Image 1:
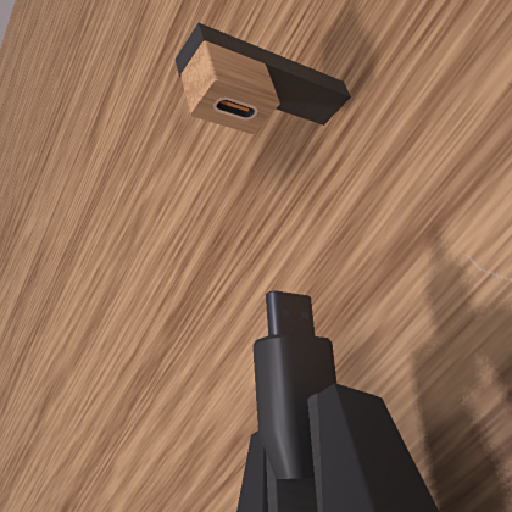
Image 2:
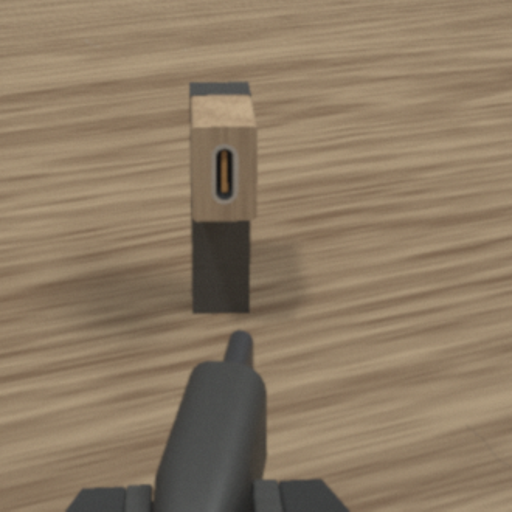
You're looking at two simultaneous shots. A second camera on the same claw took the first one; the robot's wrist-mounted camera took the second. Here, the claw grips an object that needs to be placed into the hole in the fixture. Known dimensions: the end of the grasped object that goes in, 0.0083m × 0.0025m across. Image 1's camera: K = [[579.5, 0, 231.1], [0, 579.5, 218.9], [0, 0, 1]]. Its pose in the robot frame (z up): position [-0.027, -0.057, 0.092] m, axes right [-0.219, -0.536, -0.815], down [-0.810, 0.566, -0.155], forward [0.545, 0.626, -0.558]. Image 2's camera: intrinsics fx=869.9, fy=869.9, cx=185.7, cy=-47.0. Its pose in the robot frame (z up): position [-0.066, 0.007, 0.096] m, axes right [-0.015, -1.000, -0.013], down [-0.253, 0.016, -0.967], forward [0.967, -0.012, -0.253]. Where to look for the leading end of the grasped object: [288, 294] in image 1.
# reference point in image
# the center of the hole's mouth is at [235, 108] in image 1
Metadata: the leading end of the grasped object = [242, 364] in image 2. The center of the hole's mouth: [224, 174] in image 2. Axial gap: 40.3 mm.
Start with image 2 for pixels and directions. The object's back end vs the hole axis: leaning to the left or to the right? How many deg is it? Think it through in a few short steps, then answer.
Tip at [242, 364]
10 mm back along its center line: [223, 436]
If it were straight, that would be at [250, 441]
The difference has a component of 26.8 px to the left
At about 10.91 px/mm, that's 26.8 / 10.91 = 2.5 mm
Its back end leans asin(2.5 / 10) = 14° that way, so its tip points to the right
=> Left, 14 degrees

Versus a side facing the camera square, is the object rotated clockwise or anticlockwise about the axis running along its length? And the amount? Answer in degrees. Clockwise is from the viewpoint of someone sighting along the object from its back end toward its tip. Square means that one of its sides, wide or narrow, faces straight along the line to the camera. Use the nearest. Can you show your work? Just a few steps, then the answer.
Across its tip, its midline runs from [230, 362] to [254, 365]
Square to the camera, that would run from [230, 360] to [254, 368]
So it's rolled about 13° anticlockwise
=> Anticlockwise, 13 degrees

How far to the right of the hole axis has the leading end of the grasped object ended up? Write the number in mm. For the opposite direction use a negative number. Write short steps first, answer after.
Tip at [242, 364], hole at [224, 174]
Gap along the axis ≈ 40.3 mm
Pushed straight in, it lands at [221, 170]
Its miss has a component of 3.2 px to the left
Scale that way ≈ 6.78 px/mm
Offset = 3.2 / 6.78 = 0.5 mm
=> -0.5

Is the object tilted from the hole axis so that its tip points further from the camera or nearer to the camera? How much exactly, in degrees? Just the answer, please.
Further, 3 degrees

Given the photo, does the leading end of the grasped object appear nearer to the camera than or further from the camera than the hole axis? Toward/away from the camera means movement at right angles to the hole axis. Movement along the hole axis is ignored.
Nearer

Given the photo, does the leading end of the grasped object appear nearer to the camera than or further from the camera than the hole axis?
Nearer
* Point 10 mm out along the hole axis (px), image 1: [248, 147]
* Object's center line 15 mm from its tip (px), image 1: [297, 395]
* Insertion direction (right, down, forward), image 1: [-0.22, -0.81, 0.54]
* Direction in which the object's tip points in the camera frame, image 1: [-0.05, -0.92, 0.39]
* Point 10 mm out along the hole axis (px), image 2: [228, 211]
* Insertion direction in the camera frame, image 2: [-0.02, -0.25, 0.97]
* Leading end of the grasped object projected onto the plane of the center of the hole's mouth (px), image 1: [231, 109]

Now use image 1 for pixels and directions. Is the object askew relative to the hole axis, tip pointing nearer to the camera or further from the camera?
Nearer

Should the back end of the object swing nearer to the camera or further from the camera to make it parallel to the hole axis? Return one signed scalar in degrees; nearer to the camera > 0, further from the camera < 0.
9
